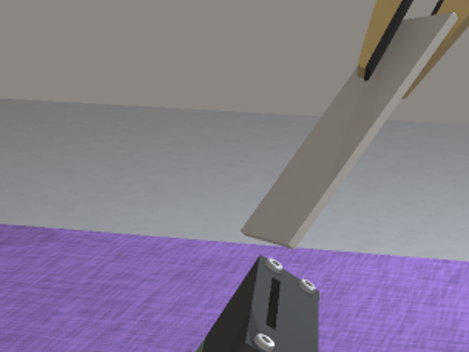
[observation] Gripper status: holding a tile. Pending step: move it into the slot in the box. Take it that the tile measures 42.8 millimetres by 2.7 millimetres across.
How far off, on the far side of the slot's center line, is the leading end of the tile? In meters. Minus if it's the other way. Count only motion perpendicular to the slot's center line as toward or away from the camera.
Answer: 0.0058

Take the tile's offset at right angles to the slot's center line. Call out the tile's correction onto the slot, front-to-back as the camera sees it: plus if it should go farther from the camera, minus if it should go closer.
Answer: -5.8 mm

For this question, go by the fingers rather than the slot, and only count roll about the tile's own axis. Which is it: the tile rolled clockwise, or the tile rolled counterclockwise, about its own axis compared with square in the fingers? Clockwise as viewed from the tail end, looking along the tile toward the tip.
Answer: counterclockwise

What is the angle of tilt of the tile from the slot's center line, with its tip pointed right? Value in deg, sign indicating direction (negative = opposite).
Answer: -1

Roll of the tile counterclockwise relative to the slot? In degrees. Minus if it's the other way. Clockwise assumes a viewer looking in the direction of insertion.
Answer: 13

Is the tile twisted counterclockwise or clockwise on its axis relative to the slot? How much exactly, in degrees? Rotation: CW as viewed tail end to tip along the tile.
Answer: counterclockwise, 13°

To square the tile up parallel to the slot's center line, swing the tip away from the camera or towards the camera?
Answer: away

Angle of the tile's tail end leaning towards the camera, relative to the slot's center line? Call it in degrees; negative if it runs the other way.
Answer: -24
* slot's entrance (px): (273, 302)
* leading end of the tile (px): (265, 240)
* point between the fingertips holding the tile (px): (380, 82)
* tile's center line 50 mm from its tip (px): (355, 114)
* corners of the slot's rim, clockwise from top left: (272, 276), (280, 281), (275, 330), (265, 324)
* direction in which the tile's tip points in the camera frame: [-0.57, 0.82, -0.04]
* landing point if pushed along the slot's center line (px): (243, 274)
